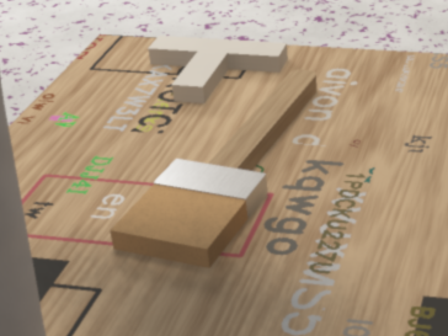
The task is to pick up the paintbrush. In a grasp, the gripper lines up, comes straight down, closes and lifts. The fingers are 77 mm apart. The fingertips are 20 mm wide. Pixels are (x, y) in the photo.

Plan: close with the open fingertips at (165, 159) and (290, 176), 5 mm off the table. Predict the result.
It's held firmly, and lifts cleanly.
